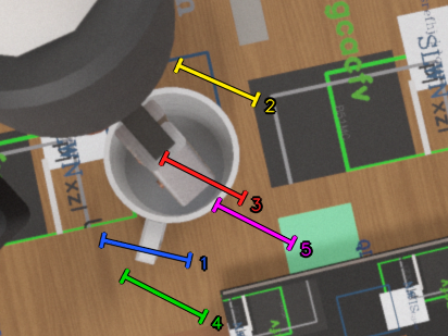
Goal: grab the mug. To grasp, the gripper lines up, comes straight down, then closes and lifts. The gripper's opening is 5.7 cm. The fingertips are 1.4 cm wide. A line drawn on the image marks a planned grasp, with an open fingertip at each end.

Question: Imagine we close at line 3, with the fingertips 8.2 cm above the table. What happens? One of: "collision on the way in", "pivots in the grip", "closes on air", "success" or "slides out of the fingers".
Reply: success
